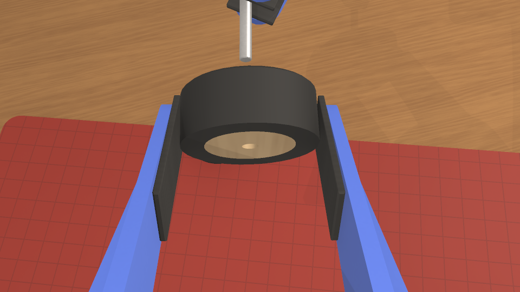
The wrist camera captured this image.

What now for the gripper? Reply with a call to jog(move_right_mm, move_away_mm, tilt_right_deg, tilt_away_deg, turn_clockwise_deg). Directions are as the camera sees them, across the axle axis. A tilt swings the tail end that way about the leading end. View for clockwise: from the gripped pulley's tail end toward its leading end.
jog(-0.9, 0.6, -2, 3, 0)

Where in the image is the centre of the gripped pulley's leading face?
[248, 94]

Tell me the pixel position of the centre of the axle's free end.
[245, 59]

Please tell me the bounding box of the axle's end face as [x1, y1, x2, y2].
[239, 57, 251, 62]

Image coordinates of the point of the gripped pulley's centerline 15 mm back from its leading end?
[250, 141]

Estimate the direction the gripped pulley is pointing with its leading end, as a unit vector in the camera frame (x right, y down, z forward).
[-0.04, -0.95, 0.30]

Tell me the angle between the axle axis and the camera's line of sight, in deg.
66°

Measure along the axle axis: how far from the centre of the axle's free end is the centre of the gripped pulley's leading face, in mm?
11.6 mm

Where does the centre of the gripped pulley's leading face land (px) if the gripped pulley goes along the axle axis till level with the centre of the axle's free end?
[248, 59]

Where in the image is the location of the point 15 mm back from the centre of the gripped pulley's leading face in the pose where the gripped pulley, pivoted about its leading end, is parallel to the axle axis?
[248, 142]

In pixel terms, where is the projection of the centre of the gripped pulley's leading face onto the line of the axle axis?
[245, 95]
